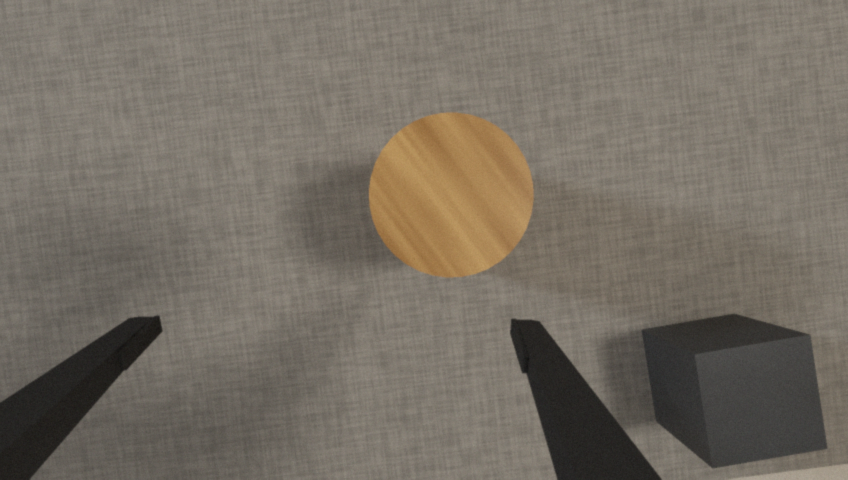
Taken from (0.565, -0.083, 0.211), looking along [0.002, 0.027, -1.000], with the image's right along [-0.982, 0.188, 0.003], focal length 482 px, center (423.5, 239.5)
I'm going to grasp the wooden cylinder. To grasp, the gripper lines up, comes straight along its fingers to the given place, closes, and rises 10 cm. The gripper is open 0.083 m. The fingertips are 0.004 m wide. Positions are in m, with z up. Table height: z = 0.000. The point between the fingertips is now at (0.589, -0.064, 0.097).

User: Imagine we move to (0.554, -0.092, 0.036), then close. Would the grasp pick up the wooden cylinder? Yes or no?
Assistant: Yes

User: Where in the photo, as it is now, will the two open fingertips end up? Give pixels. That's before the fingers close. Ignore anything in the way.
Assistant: (331, 196) and (559, 198)

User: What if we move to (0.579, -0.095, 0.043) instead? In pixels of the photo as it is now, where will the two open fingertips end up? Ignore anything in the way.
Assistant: (256, 198) and (494, 200)

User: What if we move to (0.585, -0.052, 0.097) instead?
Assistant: (191, 369) and (538, 372)

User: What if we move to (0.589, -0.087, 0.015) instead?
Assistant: (259, 228) and (463, 230)
